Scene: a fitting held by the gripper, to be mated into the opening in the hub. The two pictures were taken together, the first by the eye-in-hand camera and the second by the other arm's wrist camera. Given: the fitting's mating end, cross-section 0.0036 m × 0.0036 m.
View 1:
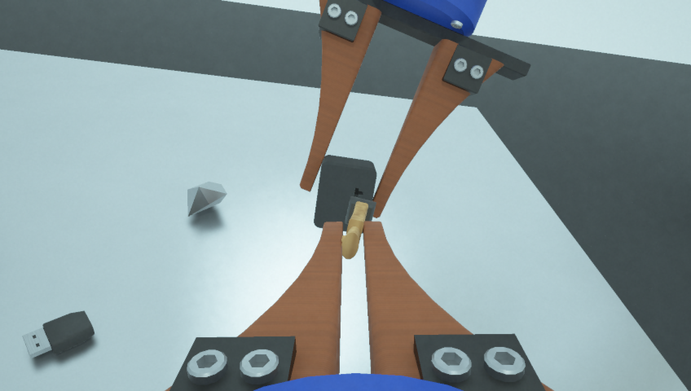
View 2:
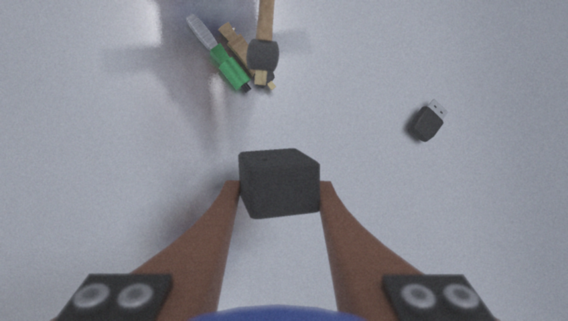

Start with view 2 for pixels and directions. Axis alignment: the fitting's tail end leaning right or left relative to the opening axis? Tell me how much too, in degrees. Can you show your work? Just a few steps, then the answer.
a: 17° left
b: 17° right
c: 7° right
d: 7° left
Leading end at (259, 84)
20 mm back along its center line: (264, 23)
If it were straight, that would be at (257, 23)
The difference has a component of 7.6 px right
At about 3.02 px/mm, that's 7.6 / 3.02 = 2.5 mm
Its tail end leans asin(2.5 / 20) = 7° that way, so its leading end points left
=> c

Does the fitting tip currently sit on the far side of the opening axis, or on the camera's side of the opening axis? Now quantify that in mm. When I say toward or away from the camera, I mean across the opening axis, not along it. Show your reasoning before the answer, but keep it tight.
View 2: leading end at (259, 84), opening at (262, 159)
View 1: leading end at (362, 206), opening at (359, 193)
Let g be the gap along the axis, d the offset away from view 2's camera, and s the offset to the right in view 2
s ≈ 0.2 mm
In view 2 it looks 25.9 mm out along the axis: 0.98 g + 0.21 d = 25.9
In view 1 it looks 5.6 mm out along the axis: 0.26 g + 0.86 d - 0.43 s = 5.6
Solving: g = 26.7 mm, d = -1.5 mm
=> Camera's side, 1.5 mm
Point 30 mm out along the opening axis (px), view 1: (361, 213)
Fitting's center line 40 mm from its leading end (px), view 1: (353, 236)
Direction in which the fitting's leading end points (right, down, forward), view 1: [0.11, -0.21, 0.97]
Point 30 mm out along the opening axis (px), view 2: (258, 75)
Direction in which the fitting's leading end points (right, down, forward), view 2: [-0.10, 0.97, 0.22]
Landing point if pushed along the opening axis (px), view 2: (262, 160)
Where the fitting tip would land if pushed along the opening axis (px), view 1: (359, 189)

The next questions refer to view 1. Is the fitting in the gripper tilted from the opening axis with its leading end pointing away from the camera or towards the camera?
Away

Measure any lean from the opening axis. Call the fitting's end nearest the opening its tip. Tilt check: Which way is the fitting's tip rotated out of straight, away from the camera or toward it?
The tip is rotated 4° away from the camera.
